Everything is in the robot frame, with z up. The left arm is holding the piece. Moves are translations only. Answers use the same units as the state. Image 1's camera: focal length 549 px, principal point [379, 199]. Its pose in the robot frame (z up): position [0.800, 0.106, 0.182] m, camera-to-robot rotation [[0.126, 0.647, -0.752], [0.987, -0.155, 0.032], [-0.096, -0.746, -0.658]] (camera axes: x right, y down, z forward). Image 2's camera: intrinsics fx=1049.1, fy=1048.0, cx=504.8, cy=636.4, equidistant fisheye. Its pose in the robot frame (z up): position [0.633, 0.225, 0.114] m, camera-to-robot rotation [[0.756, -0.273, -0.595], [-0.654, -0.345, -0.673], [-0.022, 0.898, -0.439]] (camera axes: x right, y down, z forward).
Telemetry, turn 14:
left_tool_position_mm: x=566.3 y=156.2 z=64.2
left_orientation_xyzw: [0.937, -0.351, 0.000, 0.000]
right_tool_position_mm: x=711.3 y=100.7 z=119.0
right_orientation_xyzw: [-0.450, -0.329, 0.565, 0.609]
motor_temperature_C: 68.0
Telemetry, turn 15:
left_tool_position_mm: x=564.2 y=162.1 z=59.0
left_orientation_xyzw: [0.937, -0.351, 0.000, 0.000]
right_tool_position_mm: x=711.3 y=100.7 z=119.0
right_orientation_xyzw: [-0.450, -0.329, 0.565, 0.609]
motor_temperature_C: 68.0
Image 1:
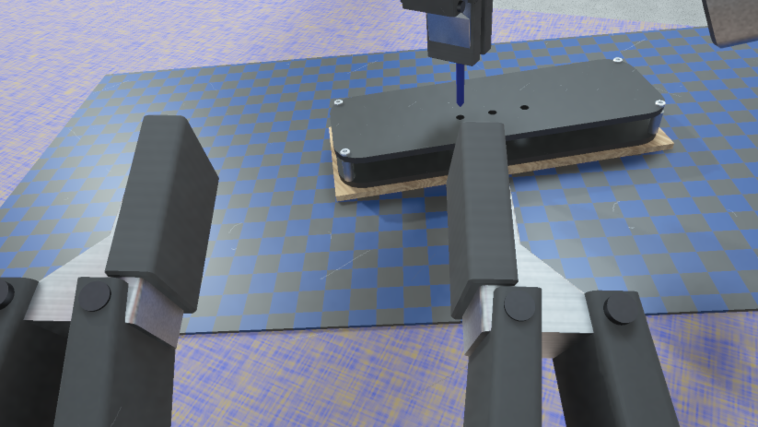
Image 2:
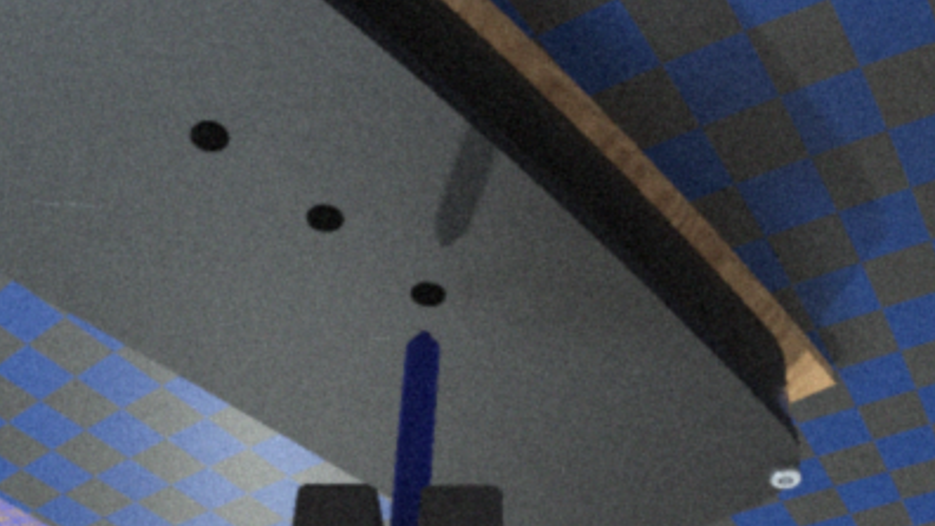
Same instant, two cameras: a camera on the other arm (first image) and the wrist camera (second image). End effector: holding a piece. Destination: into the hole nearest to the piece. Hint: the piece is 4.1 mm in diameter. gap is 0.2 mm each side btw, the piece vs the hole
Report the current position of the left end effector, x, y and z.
x=564.2 y=162.1 z=59.0
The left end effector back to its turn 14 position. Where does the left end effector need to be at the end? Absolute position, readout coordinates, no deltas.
x=566.3 y=156.2 z=64.2
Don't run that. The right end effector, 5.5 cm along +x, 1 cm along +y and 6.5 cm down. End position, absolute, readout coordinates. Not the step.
x=766.3 y=110.7 z=54.0
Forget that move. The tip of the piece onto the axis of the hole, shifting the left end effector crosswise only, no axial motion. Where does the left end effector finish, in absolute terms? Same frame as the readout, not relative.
x=564.2 y=162.1 z=59.0
